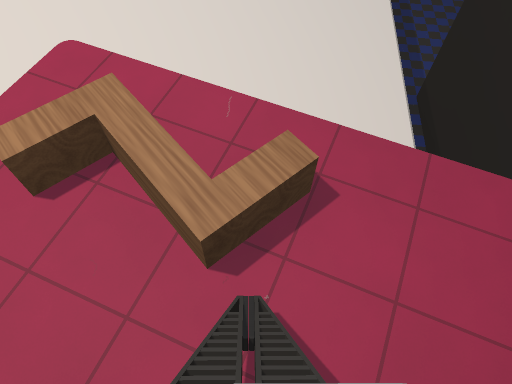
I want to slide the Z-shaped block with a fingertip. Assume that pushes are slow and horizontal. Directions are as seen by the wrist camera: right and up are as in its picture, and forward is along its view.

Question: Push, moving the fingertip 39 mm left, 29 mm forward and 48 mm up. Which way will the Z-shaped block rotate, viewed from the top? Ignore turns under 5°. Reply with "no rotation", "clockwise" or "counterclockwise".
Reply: no rotation
